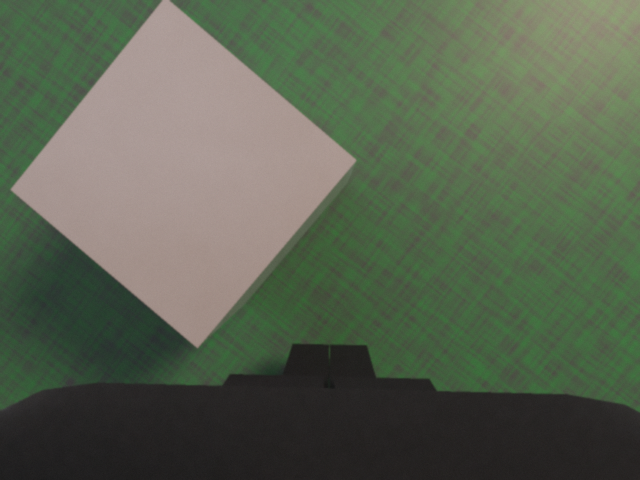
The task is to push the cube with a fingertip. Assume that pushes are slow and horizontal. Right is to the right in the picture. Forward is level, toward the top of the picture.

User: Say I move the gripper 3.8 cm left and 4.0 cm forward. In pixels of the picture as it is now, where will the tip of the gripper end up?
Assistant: [199, 244]

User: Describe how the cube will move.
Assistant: It slides, and turns clockwise by about 50° (seen from above).

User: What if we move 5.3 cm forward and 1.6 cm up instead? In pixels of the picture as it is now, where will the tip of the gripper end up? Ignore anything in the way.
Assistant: [328, 197]

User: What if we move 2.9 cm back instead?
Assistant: [329, 473]
